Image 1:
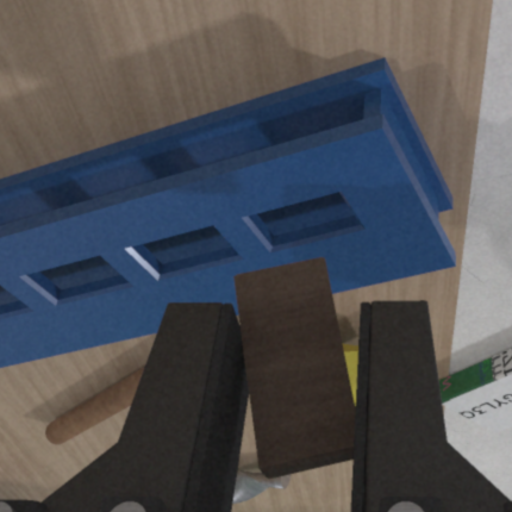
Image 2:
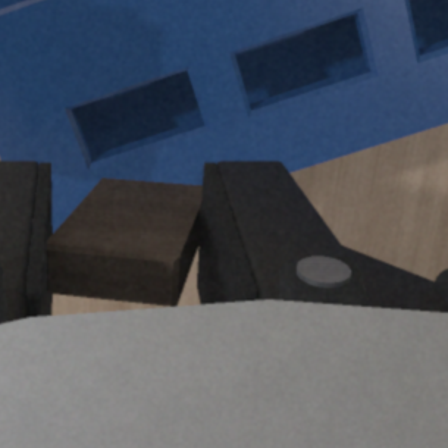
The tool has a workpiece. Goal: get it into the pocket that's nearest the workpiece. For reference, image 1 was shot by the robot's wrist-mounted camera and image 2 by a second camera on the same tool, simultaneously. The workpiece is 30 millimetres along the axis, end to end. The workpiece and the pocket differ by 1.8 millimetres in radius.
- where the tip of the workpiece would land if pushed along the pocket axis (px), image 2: (147, 155)
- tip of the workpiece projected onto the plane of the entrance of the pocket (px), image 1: (291, 201)
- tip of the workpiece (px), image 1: (281, 272)
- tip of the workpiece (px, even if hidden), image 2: (154, 200)
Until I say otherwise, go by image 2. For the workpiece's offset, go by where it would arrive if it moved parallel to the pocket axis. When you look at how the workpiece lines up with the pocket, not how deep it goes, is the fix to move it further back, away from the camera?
No
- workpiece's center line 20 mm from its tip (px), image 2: (127, 246)
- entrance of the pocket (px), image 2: (138, 119)
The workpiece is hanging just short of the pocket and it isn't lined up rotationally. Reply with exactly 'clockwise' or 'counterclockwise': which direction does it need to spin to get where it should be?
counterclockwise
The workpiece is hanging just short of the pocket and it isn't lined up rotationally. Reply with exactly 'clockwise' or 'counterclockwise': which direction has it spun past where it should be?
clockwise
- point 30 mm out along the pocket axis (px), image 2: (153, 214)
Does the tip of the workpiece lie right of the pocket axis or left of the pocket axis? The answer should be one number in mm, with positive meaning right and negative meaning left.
0.4
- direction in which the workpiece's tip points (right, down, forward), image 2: [0.23, -0.26, 0.94]
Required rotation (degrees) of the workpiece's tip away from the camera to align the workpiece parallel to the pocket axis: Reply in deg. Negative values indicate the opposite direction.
-13
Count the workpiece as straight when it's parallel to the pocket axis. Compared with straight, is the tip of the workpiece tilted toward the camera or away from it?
The tip is tilted 13° away from the camera.
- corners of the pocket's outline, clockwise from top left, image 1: (247, 219), (339, 194), (360, 227), (271, 249)
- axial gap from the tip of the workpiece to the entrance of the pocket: 15.0 mm
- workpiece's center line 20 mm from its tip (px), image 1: (302, 394)
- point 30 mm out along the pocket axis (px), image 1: (285, 376)
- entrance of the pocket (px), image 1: (304, 223)
